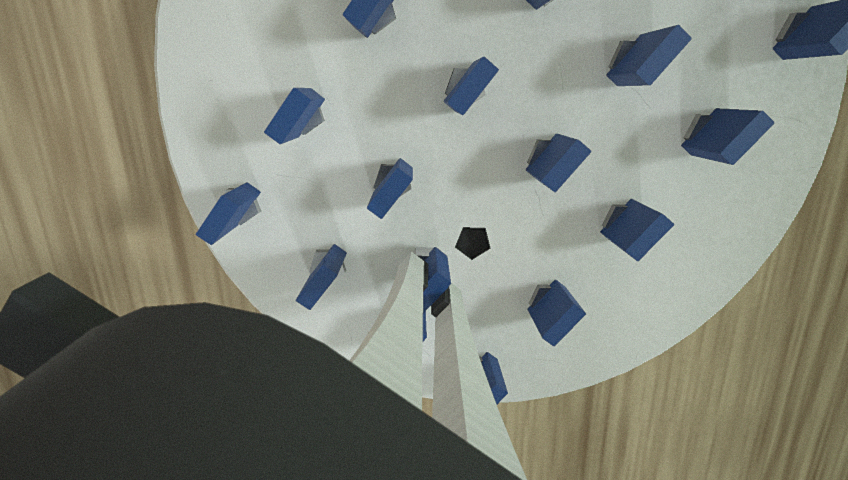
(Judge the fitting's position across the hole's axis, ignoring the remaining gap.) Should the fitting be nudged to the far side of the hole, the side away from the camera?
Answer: No
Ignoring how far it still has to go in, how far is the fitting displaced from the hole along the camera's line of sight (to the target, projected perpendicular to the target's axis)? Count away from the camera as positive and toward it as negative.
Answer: +2.2 mm
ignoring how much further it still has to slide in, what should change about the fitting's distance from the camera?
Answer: make it closer
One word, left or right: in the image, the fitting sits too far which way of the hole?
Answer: left
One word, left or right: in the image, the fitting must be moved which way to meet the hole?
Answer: right
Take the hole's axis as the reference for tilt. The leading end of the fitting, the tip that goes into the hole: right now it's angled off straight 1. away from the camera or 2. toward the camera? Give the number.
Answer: 2
